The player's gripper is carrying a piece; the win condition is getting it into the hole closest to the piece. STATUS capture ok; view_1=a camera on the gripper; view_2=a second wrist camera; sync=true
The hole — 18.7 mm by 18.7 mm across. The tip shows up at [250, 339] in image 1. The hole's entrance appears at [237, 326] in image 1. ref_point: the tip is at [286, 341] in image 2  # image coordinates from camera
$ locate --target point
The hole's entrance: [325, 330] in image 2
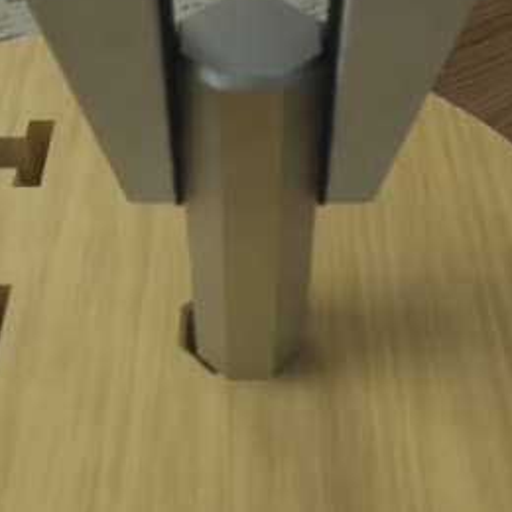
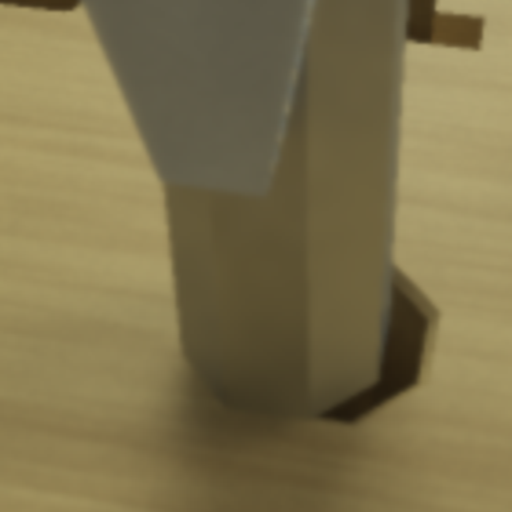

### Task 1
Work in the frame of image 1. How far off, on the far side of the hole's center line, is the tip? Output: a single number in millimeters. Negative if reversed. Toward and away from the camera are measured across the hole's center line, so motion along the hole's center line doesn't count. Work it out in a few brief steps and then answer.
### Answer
Image 1: tip at [250, 339], hole at [237, 326]
Image 2: tip at [286, 341], hole at [325, 330]
Let g be the gap along the axis, d the offset away from image 1's camera, and s the offset to the right in image 1
s ≈ 2.3 mm
In image 1 it looks -2.4 mm out along the axis: 0.63 g + 0.78 d - 0.01 s = -2.4
In image 2 it looks -3.6 mm across the axis (right is positive): 0.99 d - 0.13 s = -3.6
Solving: g = 0.4 mm, d = -3.3 mm
Final answer: -3.3

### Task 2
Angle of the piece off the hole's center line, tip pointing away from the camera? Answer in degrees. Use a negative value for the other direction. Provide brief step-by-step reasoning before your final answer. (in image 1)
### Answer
If it were straight, the piece would be seen about 38° from end-on
It's seen about 37° from end-on
Its upper end leans 38 - 37 = 1° nearer to the camera, so its tip points further from the camera
Final answer: +1

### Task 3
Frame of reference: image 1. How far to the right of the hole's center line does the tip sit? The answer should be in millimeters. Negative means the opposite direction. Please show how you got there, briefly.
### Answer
Tip at [250, 339], hole at [237, 326]
Gap along the axis ≈ 0.3 mm
Pushed straight in, it lands at [250, 340]
Its miss has a component of 12.8 px to the right
Scale that way ≈ 5.66 px/mm
Offset = 12.8 / 5.66 = 2.3 mm
Final answer: +2.3
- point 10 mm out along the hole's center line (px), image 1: [236, 289]
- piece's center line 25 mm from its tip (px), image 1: [250, 241]
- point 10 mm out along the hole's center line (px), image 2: [327, 261]
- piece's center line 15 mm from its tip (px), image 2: [283, 235]
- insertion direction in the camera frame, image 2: [0.01, 0.64, 0.77]
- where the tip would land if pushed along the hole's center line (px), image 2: [286, 343]
